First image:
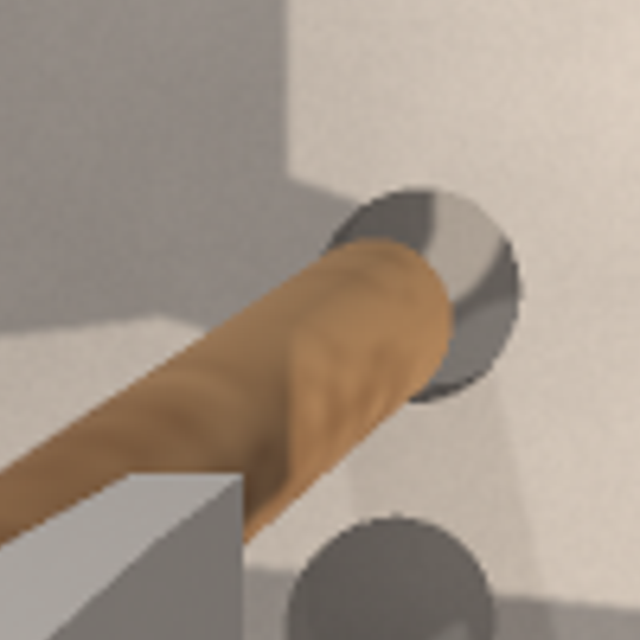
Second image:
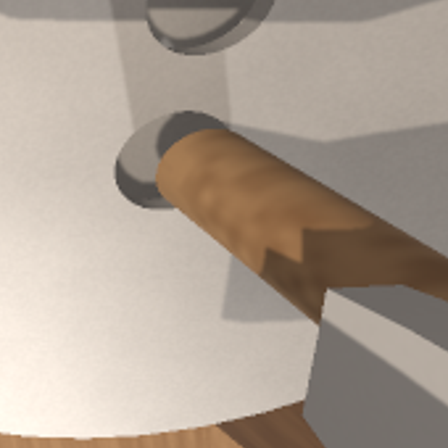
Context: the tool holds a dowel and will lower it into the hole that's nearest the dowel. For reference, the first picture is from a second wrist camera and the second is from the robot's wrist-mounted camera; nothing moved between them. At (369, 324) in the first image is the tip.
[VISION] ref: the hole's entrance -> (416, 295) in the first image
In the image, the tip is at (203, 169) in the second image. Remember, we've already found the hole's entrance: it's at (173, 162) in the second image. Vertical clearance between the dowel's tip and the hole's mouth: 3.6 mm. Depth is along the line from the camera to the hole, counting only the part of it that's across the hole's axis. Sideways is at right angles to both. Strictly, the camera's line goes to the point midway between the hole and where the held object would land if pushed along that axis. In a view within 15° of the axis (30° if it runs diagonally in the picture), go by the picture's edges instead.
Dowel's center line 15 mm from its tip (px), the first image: (240, 424)
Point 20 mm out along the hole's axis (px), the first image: (250, 424)
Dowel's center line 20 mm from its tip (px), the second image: (328, 257)
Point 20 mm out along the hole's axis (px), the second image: (285, 243)
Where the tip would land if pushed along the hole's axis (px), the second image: (186, 157)
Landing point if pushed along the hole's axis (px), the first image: (395, 304)
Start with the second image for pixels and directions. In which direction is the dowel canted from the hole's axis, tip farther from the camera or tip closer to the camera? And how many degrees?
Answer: 0°
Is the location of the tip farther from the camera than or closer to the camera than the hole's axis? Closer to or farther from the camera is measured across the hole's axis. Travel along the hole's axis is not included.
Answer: Farther
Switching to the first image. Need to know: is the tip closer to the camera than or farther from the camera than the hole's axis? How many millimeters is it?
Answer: Farther, 1.8 mm
